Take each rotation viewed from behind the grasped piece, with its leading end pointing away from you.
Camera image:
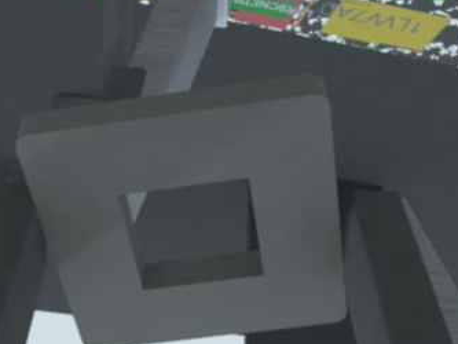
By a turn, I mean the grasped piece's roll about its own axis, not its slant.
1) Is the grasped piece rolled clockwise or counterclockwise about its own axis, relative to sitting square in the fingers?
counterclockwise
